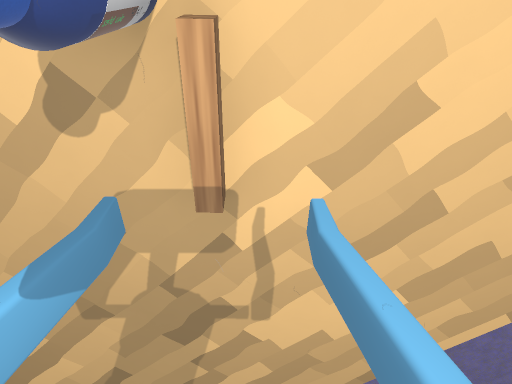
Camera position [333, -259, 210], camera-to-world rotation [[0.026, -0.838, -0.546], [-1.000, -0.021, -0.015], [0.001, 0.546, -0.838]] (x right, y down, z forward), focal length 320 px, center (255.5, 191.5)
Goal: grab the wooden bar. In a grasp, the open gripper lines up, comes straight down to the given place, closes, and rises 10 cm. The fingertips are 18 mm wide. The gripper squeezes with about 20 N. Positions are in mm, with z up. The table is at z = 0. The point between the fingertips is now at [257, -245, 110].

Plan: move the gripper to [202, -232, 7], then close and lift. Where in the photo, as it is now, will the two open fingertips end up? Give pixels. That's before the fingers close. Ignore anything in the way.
[167, 190] and [263, 190]

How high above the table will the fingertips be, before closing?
7 mm

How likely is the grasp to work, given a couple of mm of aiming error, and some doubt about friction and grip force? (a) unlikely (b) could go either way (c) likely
c

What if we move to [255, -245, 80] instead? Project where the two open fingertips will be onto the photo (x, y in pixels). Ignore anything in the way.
[144, 178] and [299, 180]

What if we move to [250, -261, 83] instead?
[179, 193] and [333, 194]

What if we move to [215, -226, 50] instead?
[137, 209] and [256, 210]

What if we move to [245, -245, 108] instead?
[128, 234] and [304, 236]
